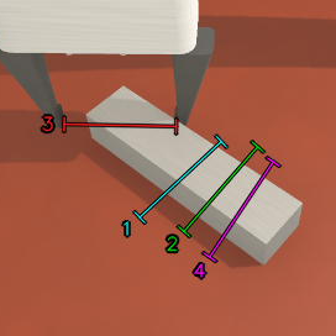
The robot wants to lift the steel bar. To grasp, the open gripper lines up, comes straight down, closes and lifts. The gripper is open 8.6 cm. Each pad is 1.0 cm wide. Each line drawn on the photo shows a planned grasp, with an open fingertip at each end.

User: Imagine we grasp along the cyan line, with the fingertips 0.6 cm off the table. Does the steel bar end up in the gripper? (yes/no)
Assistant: yes
